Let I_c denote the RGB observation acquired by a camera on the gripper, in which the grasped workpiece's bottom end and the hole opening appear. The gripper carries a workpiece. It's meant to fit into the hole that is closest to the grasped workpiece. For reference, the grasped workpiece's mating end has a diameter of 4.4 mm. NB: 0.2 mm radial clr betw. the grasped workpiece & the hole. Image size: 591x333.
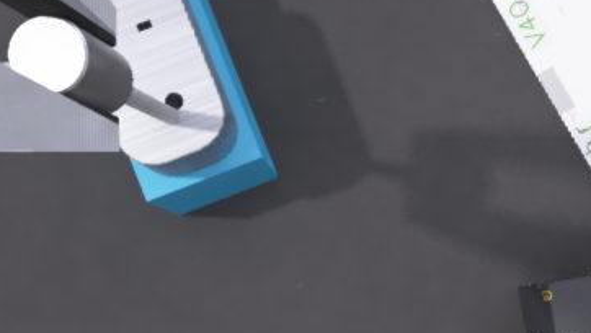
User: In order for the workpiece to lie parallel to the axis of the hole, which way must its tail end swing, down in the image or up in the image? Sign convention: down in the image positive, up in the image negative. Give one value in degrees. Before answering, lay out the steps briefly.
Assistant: Leading end at (171, 116)
50 mm back along its center line: (74, 68)
If it were straight, that would be at (89, 42)
The difference has a component of 25.5 px down in the image
At about 5.28 px/mm, that's 25.5 / 5.28 = 4.8 mm
Its tail end leans asin(4.8 / 50) = 6° that way, so its leading end points up in the image
=> -6

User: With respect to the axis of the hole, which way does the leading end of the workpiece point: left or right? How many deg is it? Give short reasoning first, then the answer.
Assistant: Leading end at (171, 116)
50 mm back along its center line: (74, 68)
If it were straight, that would be at (89, 42)
The difference has a component of 14.8 px left
At about 5.52 px/mm, that's 14.8 / 5.52 = 2.7 mm
Its tail end leans asin(2.7 / 50) = 3° that way, so its leading end points right
=> right, 3 deg

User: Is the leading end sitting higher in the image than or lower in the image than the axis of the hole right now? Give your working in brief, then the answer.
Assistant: Leading end at (171, 116), hole at (174, 101)
Gap along the axis ≈ 0.4 mm
Pushed straight in, it lands at (171, 116)
Its miss has a component of 15.6 px down in the image
Scale that way ≈ 3.79 px/mm
Offset = 15.6 / 3.79 = 4.1 mm
=> lower

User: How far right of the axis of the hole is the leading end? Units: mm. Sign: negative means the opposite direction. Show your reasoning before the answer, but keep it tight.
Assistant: Leading end at (171, 116), hole at (174, 101)
Gap along the axis ≈ 0.4 mm
Pushed straight in, it lands at (171, 116)
Its miss has a component of 1.8 px left
Scale that way ≈ 3.92 px/mm
Offset = 1.8 / 3.92 = 0.5 mm
=> -0.5
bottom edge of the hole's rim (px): (173, 110)
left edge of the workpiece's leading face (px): (162, 116)
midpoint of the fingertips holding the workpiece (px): (100, 82)
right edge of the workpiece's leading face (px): (179, 116)
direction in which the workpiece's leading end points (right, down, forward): [0.00, -0.03, 1.00]
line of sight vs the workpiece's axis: 22 deg
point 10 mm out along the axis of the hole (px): (161, 89)
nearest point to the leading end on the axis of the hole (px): (173, 100)
